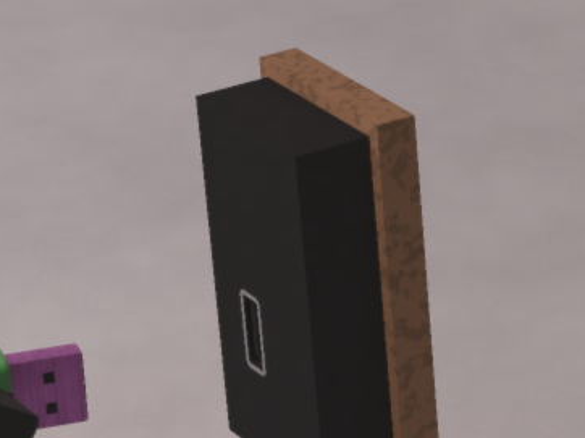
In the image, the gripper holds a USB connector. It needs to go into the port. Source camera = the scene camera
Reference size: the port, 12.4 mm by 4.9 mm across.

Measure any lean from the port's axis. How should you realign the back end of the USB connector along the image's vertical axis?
Tilt it down
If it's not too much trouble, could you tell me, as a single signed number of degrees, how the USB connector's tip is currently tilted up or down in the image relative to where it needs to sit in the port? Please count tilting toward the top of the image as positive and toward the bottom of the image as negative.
-7°
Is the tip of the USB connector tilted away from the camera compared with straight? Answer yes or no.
no
